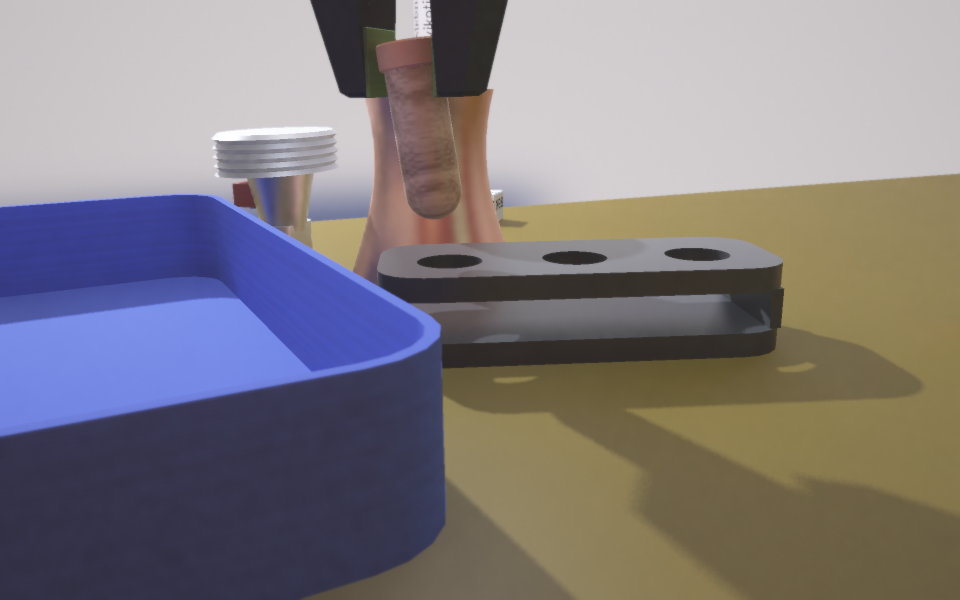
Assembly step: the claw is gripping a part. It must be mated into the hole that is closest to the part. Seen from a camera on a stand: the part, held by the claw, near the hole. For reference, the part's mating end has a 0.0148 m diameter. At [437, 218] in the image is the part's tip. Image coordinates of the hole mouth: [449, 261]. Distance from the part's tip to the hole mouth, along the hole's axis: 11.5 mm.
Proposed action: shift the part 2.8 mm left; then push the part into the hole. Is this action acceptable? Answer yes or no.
No. That move goes the wrong way. Tilt the part's rear end 8 degrees right, pivoting on its tip. Move the part 2.8 mm right. Then slide it straight in.
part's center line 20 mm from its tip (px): [425, 141]
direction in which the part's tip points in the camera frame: [0.15, 0.96, 0.24]
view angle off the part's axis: 83 degrees
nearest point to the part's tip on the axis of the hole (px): [448, 218]
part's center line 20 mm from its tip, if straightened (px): [435, 140]
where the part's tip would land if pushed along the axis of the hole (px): [439, 261]
